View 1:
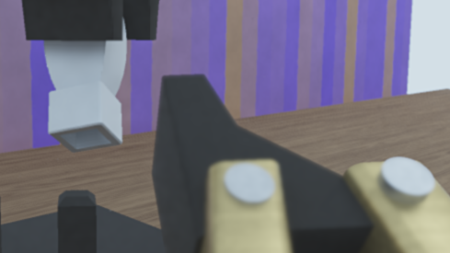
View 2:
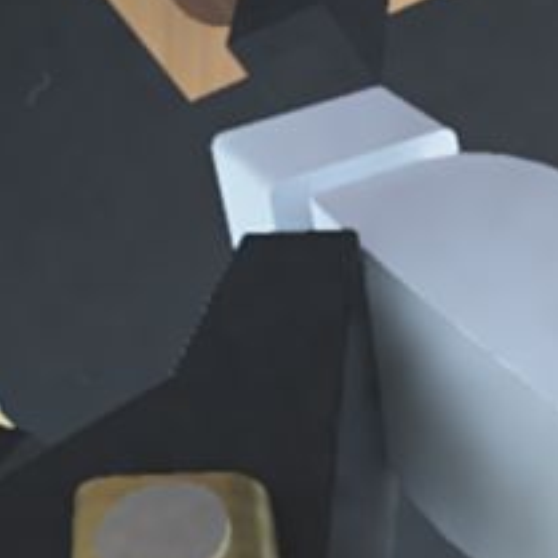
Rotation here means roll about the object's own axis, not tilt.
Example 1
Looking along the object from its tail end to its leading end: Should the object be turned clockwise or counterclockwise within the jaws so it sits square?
clockwise
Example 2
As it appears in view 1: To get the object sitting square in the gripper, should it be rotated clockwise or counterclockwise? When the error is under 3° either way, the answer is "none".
counterclockwise
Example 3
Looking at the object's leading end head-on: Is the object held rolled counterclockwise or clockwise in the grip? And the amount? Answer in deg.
clockwise, 4°
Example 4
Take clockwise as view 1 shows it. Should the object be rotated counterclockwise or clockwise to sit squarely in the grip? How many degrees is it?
counterclockwise, 4°
